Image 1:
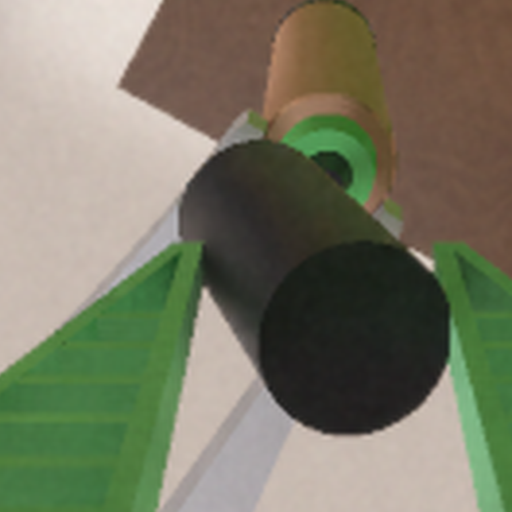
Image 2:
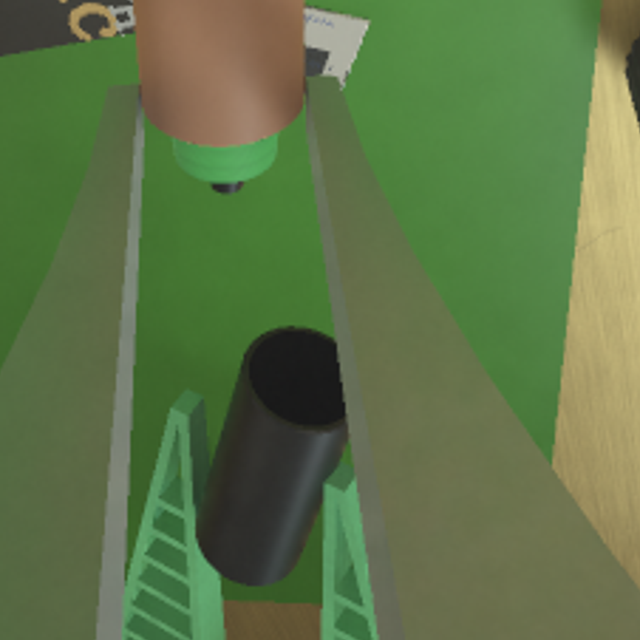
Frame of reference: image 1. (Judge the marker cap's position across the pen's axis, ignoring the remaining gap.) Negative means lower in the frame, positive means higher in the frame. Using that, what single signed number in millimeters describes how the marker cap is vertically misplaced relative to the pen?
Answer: +5 mm
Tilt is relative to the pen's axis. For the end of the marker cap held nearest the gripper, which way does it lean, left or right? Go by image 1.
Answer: right
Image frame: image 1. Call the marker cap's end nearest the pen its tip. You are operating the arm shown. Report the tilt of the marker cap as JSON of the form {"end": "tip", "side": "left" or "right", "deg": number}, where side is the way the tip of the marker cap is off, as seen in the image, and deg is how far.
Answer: {"end": "tip", "side": "left", "deg": 14}
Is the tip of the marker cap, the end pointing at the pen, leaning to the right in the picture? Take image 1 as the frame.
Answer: No
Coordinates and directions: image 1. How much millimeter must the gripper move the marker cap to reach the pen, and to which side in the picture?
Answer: 8 mm to the right
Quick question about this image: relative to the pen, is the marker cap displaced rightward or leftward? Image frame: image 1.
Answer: It's displaced leftward.
